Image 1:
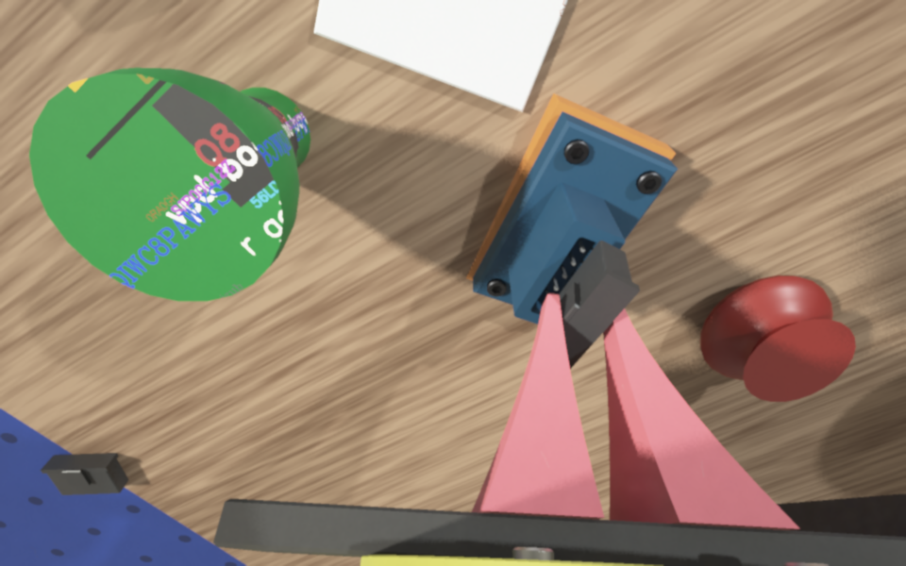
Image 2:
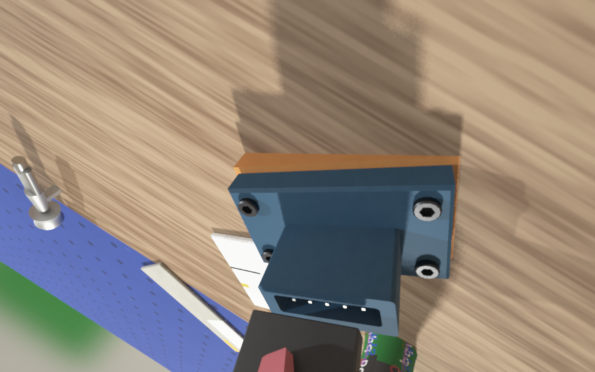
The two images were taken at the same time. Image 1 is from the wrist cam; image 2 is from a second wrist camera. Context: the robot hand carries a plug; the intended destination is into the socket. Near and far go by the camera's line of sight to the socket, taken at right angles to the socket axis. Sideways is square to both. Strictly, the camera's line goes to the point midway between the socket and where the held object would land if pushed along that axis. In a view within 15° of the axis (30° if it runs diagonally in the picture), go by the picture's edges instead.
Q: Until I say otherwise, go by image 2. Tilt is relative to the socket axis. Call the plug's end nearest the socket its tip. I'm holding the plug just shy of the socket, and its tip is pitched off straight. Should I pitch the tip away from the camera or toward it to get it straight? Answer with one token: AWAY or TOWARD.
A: AWAY
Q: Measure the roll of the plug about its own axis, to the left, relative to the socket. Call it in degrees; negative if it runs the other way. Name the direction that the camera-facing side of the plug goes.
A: -2
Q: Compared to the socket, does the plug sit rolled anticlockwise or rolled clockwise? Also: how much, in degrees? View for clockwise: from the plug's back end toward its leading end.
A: Clockwise, 2°
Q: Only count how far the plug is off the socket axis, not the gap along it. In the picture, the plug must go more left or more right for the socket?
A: More right
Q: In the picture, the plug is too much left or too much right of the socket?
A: Too much left
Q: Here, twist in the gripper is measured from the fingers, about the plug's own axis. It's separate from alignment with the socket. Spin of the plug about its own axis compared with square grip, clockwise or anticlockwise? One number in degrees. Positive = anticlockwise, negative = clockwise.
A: -20
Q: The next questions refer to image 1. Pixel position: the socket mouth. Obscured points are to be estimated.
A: [566, 280]
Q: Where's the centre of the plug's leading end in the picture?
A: [583, 284]
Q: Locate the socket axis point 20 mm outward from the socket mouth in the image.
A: [582, 337]
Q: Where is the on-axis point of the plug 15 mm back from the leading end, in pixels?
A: [585, 323]
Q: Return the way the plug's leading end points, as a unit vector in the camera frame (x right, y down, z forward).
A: [0.20, -0.53, 0.83]
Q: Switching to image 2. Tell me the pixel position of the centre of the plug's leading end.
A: [306, 322]
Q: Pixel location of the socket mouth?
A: [325, 310]
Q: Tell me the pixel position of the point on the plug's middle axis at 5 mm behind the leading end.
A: [300, 347]
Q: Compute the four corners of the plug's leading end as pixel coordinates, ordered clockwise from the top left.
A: [252, 308], [359, 327], [363, 337], [262, 318]
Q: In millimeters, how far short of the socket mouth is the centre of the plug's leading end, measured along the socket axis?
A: 4 mm
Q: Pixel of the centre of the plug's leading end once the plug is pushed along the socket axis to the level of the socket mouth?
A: [311, 304]
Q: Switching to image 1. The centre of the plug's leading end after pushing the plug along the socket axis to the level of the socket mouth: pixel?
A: [579, 273]
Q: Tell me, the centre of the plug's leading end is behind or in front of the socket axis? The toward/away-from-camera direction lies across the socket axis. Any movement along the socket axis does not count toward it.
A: In front
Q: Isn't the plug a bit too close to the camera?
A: Yes
